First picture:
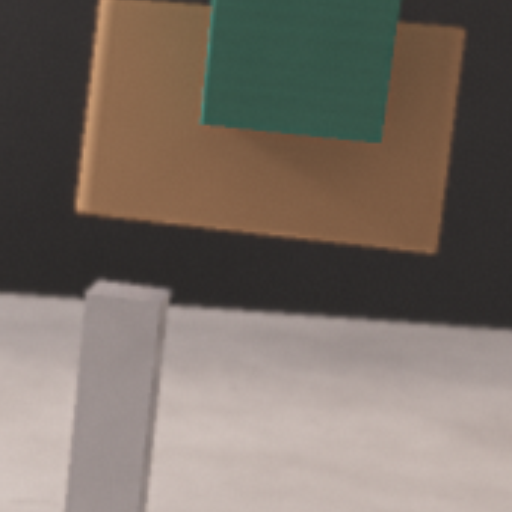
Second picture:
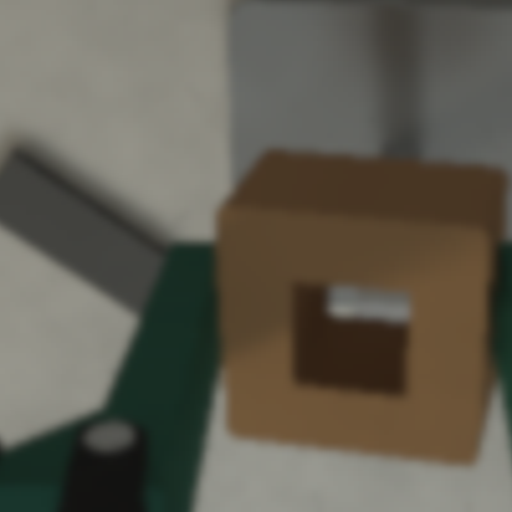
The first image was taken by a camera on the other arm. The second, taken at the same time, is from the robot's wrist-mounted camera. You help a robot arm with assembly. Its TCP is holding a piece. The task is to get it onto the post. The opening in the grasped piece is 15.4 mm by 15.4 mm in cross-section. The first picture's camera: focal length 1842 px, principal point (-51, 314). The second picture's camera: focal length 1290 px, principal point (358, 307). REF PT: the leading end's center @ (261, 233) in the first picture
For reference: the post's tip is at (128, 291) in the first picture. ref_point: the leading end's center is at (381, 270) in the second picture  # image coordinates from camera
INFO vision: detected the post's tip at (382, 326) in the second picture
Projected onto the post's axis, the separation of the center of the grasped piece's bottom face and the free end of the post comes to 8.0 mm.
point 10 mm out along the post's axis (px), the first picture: (138, 199)
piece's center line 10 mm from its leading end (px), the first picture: (272, 137)
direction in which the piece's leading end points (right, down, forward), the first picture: [-0.11, 0.99, 0.06]
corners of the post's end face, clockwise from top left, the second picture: (356, 302), (409, 304), (407, 350), (355, 347)
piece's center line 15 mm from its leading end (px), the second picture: (359, 319)
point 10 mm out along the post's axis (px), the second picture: (378, 358)
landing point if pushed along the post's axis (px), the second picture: (384, 247)
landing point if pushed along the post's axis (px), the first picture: (252, 307)

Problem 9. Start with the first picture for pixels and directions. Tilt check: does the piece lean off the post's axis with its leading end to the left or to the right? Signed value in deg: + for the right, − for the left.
-1

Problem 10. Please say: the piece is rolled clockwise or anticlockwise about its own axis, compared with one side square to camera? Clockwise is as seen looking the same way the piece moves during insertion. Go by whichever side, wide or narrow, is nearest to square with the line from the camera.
clockwise

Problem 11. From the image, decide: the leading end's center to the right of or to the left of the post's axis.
right

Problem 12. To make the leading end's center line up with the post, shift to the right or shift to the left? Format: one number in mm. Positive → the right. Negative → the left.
-13.2

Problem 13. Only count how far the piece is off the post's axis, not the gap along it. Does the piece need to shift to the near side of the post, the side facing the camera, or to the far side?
far

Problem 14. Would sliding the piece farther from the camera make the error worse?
No

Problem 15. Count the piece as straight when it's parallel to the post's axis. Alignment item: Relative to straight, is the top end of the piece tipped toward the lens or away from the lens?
The top end is tipped 8° away from the lens.

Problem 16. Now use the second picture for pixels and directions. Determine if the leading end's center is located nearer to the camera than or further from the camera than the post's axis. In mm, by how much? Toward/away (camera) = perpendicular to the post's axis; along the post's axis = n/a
13.3 mm nearer
